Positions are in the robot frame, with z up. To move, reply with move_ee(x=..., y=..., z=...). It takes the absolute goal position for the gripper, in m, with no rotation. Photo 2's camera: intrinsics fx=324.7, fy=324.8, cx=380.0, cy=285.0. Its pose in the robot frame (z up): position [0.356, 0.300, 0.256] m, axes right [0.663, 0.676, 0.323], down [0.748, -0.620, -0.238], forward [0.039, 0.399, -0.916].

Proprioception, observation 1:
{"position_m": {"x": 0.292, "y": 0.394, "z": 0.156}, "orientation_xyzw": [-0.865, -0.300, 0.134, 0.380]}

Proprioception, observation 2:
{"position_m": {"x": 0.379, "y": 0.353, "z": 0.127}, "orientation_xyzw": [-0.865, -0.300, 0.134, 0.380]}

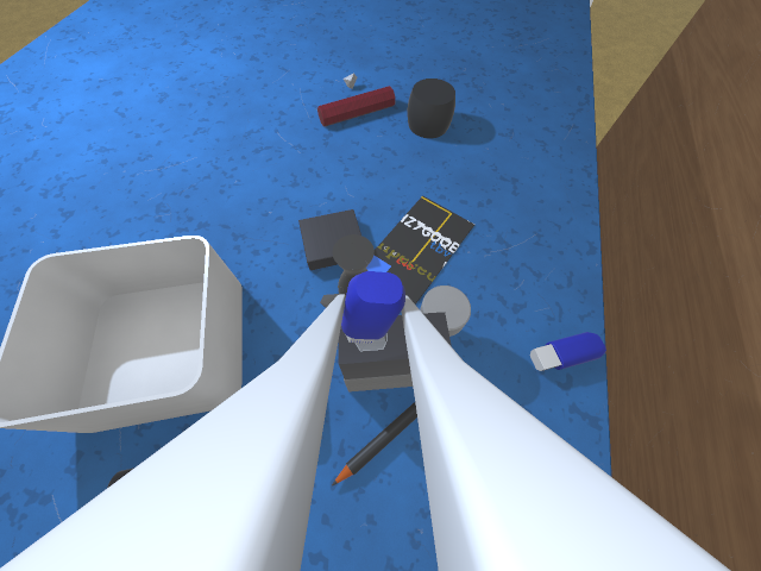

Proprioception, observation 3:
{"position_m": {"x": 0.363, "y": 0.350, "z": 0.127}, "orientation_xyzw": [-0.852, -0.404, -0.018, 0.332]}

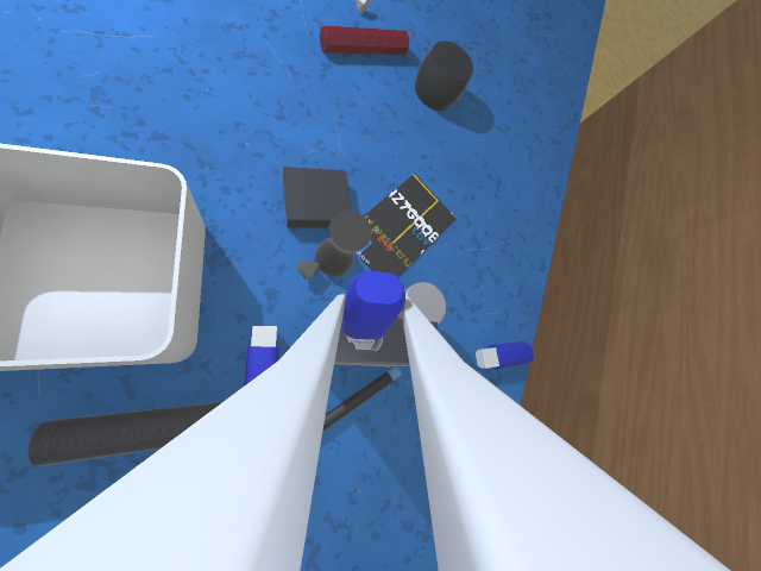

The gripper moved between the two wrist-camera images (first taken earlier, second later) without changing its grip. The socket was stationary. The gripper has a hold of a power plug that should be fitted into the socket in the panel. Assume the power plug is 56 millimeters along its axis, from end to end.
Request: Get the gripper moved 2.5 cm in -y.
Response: move_ee(x=0.363, y=0.325, z=0.127)
